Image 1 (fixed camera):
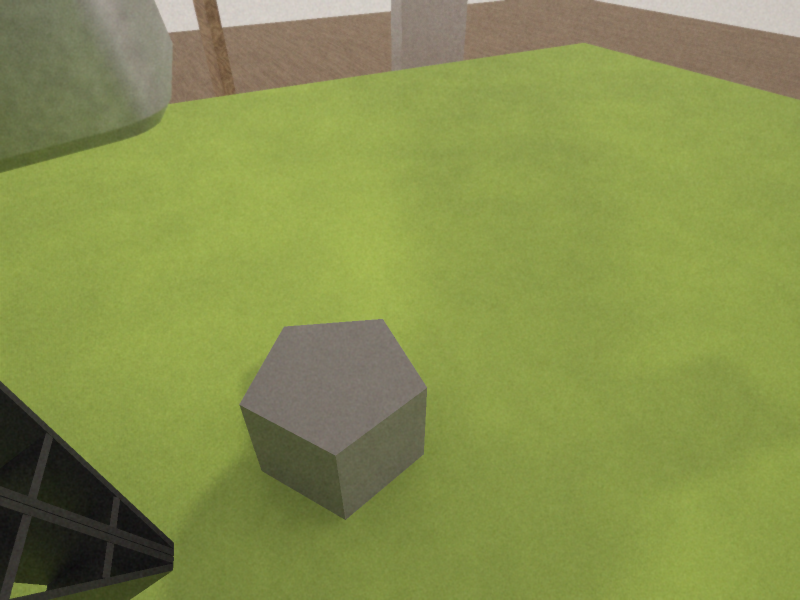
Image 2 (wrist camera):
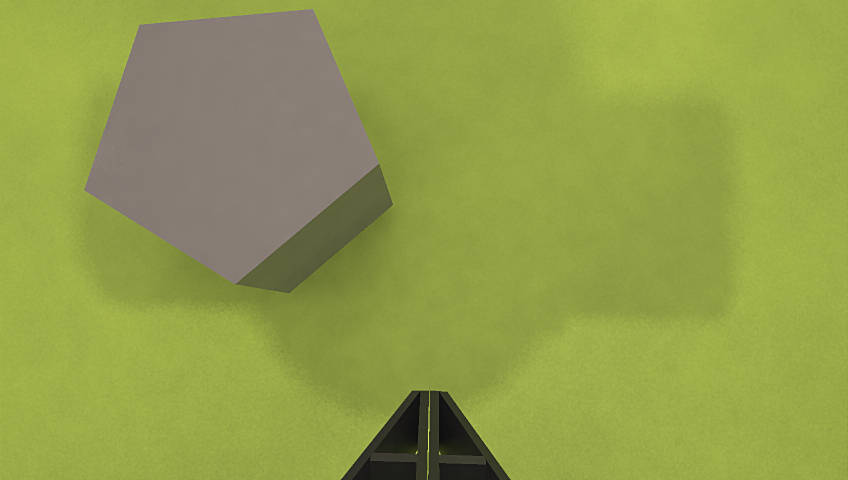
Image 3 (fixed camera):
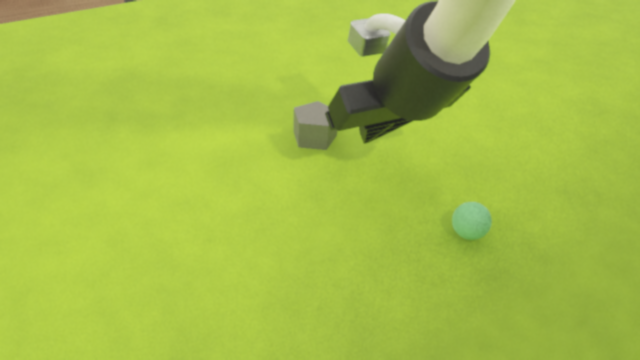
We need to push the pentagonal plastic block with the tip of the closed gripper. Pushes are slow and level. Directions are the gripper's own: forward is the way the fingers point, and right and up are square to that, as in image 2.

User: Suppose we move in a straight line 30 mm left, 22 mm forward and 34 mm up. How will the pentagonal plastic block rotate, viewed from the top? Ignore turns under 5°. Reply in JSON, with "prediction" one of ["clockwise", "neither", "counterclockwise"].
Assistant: {"prediction": "neither"}

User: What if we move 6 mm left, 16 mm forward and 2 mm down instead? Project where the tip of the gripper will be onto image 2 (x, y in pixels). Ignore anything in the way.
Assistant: (400, 369)
